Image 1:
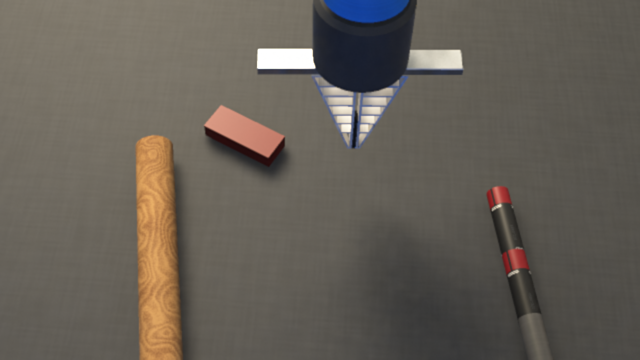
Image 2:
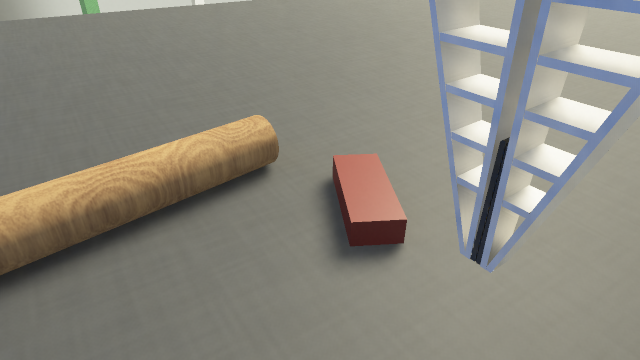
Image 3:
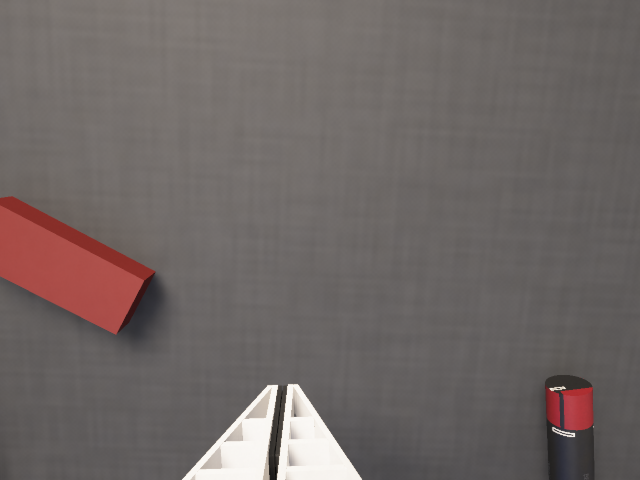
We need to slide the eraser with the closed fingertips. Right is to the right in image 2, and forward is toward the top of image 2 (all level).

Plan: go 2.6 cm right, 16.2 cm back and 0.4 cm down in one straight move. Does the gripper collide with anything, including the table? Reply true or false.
false
